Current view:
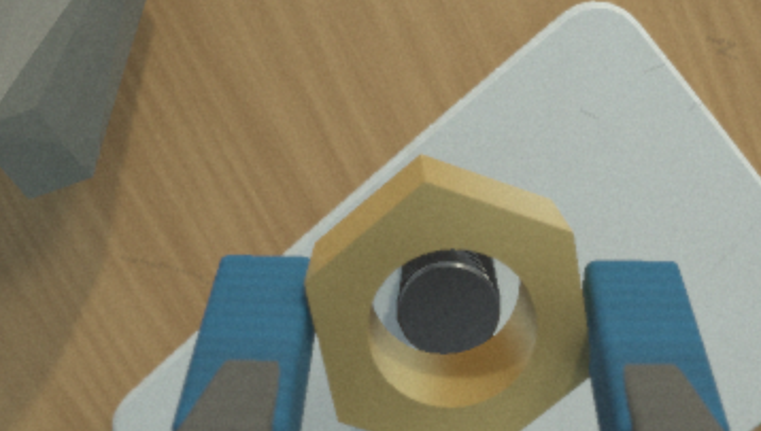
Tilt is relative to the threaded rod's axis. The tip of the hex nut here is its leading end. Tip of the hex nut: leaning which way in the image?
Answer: Left

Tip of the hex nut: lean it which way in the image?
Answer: Right

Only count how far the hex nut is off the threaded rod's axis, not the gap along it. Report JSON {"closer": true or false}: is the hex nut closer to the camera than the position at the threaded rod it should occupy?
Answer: {"closer": true}
